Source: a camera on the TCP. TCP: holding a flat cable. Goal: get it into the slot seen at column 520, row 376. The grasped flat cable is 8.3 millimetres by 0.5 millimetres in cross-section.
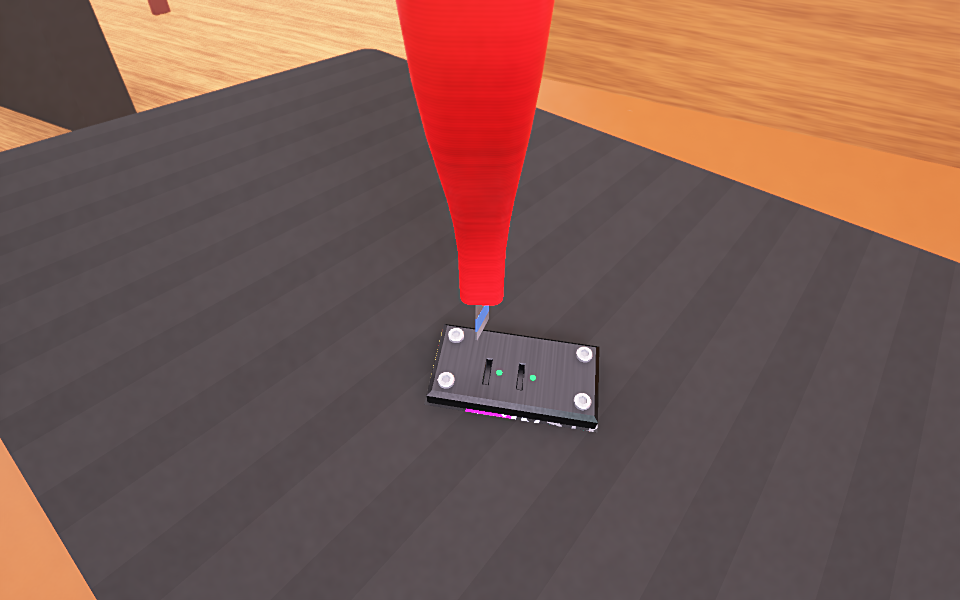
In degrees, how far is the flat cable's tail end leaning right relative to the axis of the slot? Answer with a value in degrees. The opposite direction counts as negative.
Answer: -1.8
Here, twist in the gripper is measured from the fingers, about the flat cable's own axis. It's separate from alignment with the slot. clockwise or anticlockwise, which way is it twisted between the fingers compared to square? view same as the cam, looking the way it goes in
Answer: clockwise
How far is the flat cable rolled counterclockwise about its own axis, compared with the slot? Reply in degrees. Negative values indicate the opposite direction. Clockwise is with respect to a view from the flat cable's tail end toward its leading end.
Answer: -15.0
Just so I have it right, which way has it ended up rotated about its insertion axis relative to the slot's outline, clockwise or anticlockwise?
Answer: Clockwise
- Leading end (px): (482, 329)
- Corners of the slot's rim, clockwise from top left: (519, 363), (524, 364), (521, 389), (516, 388)
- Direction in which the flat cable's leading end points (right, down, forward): [0.01, 0.63, 0.77]
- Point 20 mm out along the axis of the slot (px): (526, 344)
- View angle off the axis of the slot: 28.7°
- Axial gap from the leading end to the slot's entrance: 27.1 mm
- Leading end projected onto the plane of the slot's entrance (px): (480, 374)
